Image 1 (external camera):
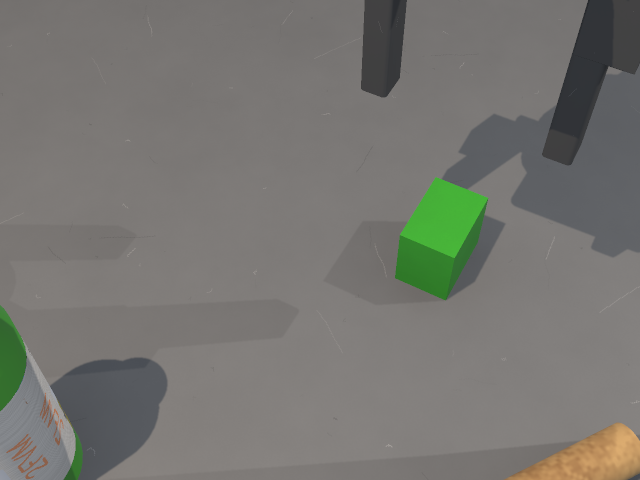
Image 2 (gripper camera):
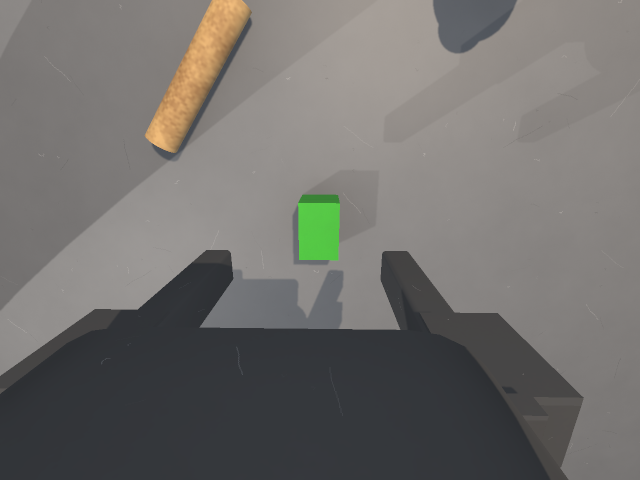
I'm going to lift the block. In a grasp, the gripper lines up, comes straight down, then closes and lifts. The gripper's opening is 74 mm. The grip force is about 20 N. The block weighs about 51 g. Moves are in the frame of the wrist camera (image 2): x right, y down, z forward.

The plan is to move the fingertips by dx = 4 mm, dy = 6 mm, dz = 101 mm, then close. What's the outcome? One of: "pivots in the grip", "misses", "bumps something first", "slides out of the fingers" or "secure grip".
slides out of the fingers
